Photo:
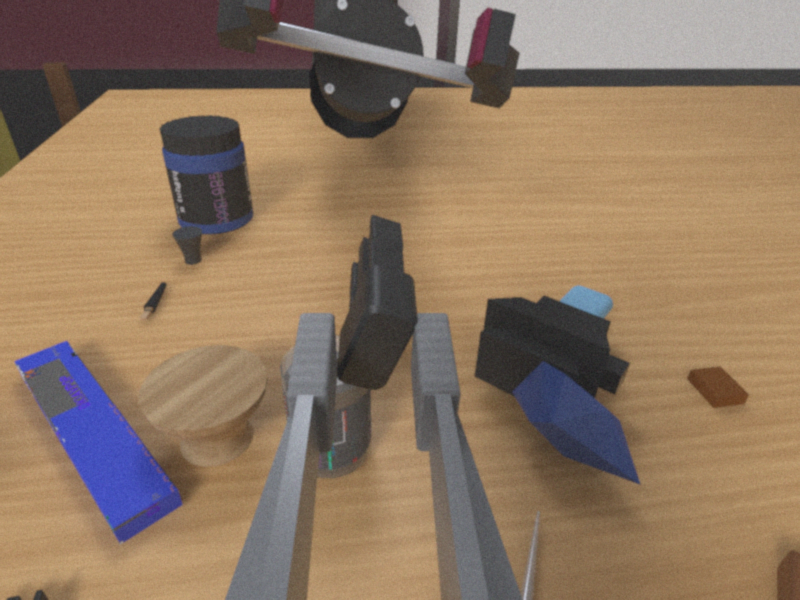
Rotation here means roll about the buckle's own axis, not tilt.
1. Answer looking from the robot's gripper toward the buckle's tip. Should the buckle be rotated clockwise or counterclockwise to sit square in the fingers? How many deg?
Counterclockwise, 19°

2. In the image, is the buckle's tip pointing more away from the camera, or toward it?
Away

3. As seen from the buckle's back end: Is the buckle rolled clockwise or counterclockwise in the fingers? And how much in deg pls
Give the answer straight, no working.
Clockwise, 19°

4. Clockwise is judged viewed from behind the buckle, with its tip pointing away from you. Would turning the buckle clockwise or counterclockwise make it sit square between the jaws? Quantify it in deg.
Counterclockwise, 19°
